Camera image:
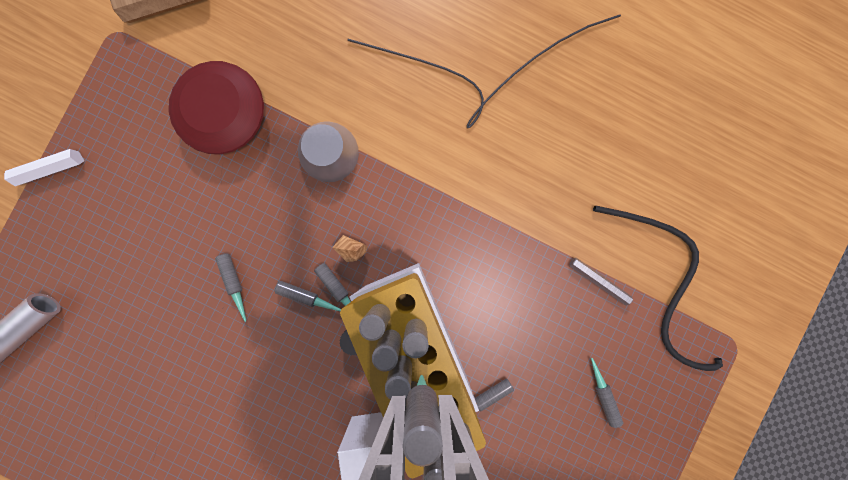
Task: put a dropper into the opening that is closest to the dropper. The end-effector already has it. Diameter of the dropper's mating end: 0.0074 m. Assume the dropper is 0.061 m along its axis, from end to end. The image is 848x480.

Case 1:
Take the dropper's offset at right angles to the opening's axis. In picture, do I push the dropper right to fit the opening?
Yes
